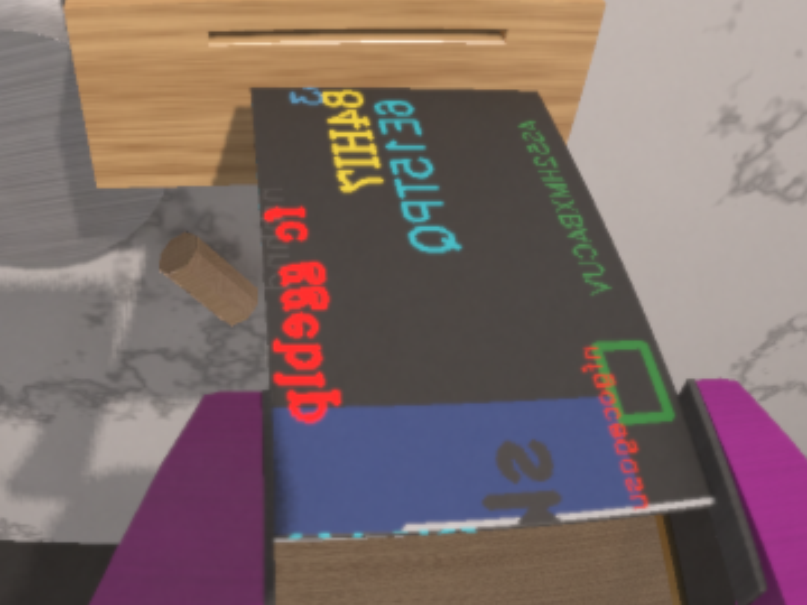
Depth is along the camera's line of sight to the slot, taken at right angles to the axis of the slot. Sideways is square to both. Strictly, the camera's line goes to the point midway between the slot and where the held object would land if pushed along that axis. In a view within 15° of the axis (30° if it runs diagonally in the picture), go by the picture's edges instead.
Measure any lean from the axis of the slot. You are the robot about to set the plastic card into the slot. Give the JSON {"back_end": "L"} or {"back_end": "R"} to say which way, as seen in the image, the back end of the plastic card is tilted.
{"back_end": "R"}

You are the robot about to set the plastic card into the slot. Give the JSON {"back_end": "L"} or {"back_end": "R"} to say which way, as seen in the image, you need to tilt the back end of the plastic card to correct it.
{"back_end": "L"}

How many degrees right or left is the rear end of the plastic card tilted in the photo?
2.2° right.

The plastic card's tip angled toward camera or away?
away

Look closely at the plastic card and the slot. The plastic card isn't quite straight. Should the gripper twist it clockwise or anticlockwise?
anticlockwise

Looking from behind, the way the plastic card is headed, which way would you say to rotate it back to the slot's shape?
Counterclockwise.

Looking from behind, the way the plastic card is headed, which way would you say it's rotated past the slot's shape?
Clockwise.

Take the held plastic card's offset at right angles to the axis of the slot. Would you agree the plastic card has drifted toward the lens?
No

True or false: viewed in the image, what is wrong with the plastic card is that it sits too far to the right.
True
